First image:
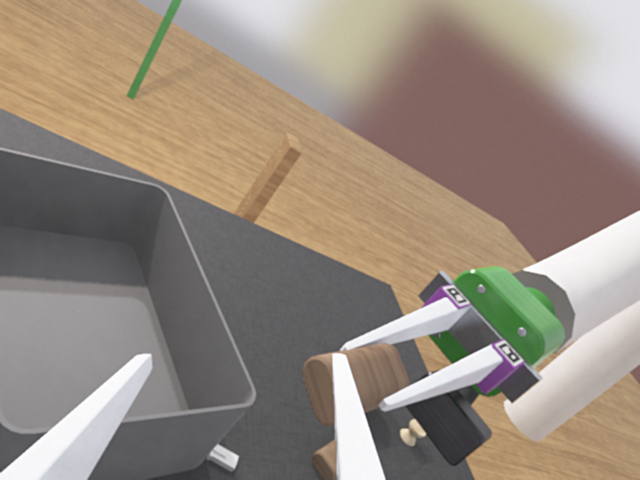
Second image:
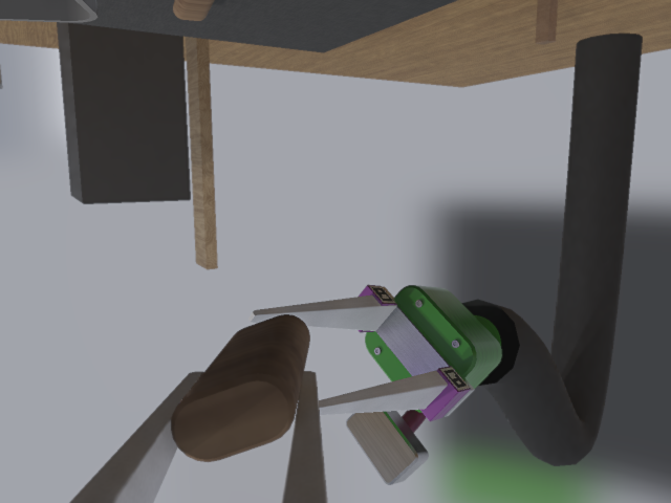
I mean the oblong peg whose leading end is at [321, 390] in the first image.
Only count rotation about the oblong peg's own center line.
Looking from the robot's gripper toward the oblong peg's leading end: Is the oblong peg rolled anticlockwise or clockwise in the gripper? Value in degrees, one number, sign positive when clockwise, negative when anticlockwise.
-19
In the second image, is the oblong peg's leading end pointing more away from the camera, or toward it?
away
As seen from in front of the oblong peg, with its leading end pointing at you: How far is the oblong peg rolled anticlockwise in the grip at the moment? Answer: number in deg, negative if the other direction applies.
-19
